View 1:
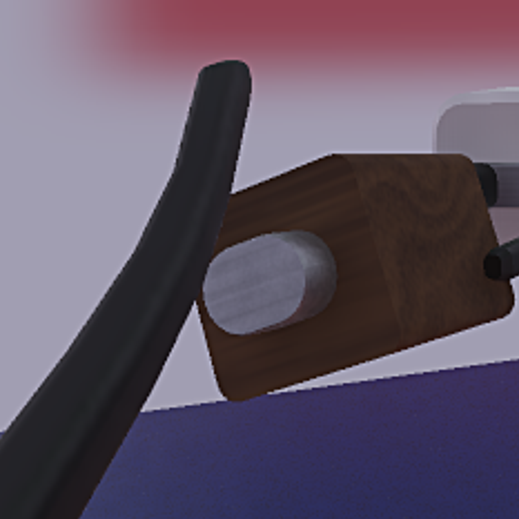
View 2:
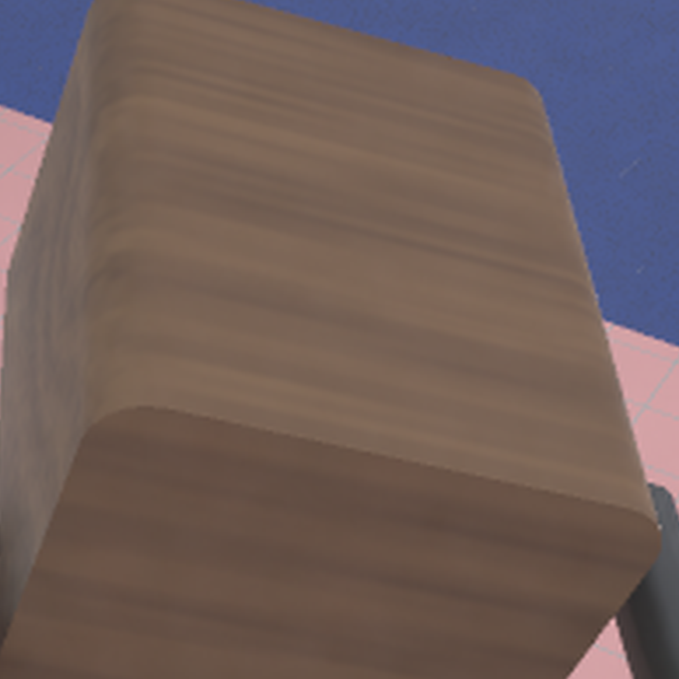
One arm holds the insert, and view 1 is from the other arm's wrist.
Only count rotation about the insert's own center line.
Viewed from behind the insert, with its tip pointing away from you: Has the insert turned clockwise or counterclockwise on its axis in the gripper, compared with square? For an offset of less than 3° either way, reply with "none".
Clockwise
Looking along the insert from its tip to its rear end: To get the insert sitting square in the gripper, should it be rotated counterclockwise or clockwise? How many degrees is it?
19° clockwise
